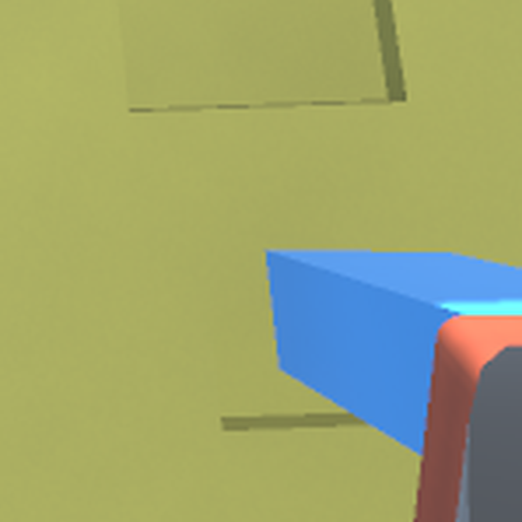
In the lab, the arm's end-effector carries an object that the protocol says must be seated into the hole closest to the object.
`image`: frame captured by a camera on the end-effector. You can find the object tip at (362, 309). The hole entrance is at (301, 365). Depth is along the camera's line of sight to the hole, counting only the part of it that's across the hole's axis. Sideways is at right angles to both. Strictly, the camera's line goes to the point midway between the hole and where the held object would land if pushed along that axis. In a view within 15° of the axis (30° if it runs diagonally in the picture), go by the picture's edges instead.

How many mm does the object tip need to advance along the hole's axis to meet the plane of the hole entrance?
20.4 mm
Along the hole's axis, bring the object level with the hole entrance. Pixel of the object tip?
(277, 268)
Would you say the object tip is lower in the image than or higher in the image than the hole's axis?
Higher
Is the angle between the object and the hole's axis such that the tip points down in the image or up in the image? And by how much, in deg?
Down, 1.6°
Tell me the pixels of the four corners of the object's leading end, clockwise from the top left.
(269, 255), (441, 257), (458, 365), (282, 361)
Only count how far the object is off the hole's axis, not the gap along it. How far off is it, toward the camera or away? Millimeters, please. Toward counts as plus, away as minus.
+6.6 mm
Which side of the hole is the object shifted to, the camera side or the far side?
The camera side, 6.6 mm.
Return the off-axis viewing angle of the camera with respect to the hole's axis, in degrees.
26.4°
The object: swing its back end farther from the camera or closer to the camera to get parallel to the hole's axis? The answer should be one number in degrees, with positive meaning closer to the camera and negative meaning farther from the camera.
-6.6
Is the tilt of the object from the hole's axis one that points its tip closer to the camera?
No
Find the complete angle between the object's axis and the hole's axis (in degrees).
6.8°
